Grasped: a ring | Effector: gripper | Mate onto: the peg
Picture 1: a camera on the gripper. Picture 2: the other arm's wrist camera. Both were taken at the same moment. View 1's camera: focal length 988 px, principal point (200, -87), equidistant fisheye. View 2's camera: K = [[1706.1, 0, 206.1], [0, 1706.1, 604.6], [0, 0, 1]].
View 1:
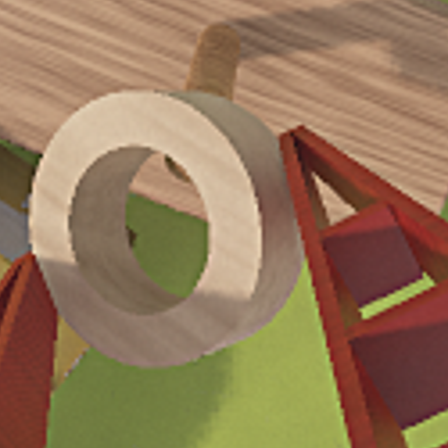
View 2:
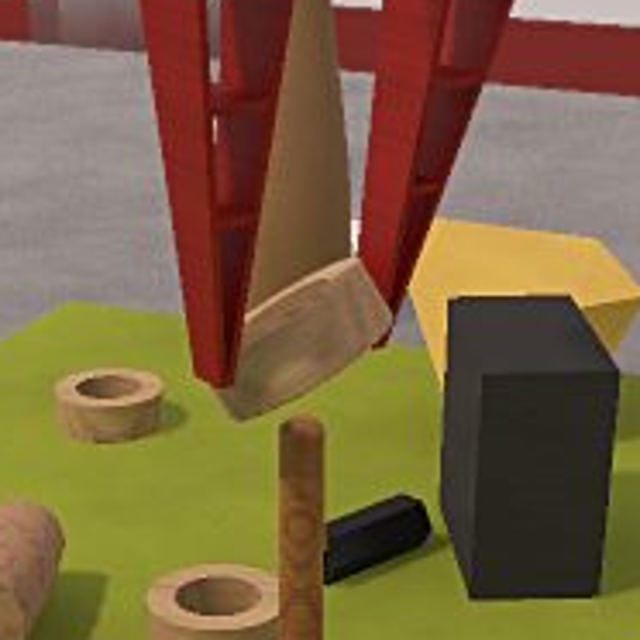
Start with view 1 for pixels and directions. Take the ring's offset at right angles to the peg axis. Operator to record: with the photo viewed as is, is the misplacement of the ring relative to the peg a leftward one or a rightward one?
Rightward
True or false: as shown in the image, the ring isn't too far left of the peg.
True
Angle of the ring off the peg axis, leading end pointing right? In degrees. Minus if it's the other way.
31
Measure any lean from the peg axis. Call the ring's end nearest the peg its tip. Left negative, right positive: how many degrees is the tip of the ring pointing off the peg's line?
31°
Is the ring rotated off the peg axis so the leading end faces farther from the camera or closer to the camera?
Farther
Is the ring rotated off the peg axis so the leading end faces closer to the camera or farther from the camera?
Farther
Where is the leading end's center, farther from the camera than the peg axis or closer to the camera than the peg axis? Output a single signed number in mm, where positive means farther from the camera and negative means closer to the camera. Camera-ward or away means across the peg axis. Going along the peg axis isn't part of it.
3.7
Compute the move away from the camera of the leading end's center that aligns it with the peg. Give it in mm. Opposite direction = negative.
-3.7
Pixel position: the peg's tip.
(193, 159)
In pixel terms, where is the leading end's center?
(190, 221)
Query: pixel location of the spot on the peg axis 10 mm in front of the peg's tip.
(187, 189)
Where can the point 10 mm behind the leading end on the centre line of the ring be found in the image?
(141, 229)
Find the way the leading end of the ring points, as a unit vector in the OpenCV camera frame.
[0.53, 0.16, 0.83]
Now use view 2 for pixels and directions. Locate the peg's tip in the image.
(302, 420)
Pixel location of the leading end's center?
(311, 368)
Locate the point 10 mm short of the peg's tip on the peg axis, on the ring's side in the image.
(302, 364)
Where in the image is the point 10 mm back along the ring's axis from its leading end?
(279, 316)
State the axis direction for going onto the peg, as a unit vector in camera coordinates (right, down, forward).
[0.02, 0.88, 0.47]
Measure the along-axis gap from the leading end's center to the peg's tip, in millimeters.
10.6
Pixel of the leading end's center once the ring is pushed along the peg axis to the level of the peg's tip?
(311, 428)
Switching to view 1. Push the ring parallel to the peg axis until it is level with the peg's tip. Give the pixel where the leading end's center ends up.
(196, 187)
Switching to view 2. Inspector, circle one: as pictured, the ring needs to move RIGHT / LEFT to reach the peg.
Left
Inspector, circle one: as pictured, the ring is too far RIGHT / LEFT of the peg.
Right
